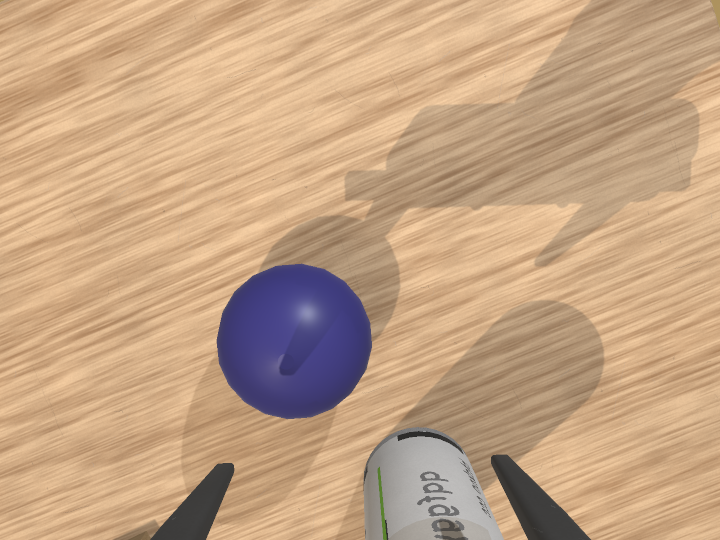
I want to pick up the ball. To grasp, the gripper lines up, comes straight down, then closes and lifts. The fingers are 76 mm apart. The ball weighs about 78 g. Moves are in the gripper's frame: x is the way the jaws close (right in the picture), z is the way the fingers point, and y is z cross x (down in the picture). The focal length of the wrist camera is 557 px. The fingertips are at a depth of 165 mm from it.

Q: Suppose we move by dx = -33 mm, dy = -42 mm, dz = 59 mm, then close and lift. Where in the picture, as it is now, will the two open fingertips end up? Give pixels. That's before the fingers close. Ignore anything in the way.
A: [175, 297] and [369, 291]

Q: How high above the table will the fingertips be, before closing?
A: 41 mm

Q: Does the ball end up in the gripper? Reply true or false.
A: false
